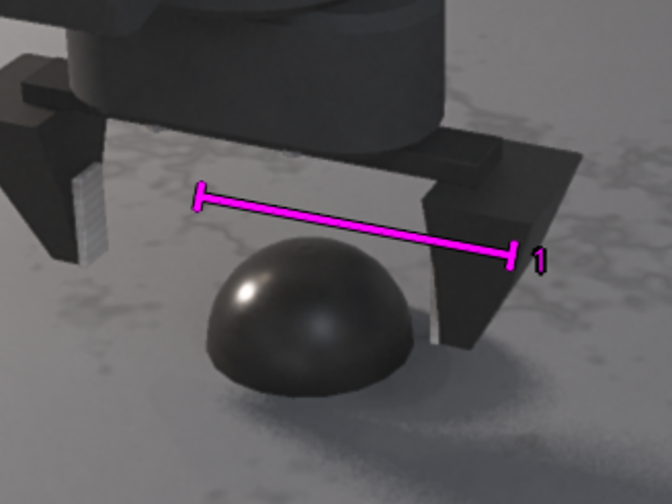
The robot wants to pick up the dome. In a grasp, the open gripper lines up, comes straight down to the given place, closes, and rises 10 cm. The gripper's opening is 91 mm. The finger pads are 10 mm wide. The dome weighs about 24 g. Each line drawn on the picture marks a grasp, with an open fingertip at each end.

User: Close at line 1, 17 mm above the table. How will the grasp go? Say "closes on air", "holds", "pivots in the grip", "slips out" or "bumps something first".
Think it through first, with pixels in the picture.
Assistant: Open fingertips: [199, 196] and [511, 255]
Way in: clear.
Between the pads: nothing. They close 6 mm to the side of it.
Answer: closes on air
